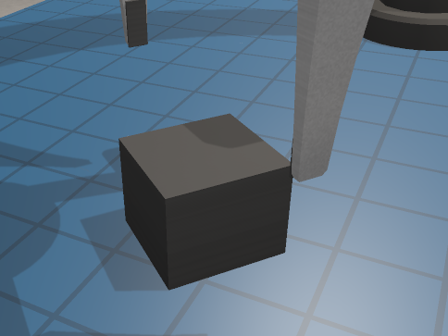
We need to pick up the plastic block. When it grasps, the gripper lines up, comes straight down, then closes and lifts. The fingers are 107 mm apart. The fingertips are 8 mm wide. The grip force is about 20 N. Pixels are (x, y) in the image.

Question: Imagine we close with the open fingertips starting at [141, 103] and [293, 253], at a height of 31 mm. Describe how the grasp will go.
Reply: It's held firmly, and lifts cleanly.
